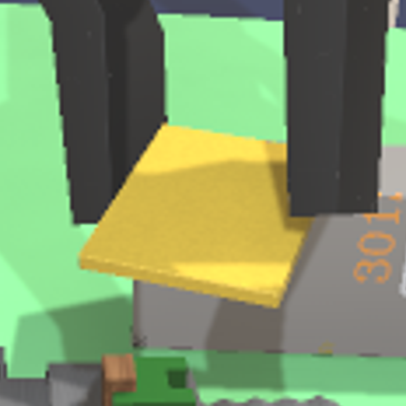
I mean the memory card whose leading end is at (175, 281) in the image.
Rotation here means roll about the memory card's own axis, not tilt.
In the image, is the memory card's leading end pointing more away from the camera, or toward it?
toward
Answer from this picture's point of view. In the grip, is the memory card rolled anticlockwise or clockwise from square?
clockwise
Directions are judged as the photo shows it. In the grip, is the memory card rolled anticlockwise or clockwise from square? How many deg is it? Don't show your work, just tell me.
16° clockwise
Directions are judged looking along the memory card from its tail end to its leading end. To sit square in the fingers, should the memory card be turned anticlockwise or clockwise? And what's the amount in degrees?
16° clockwise
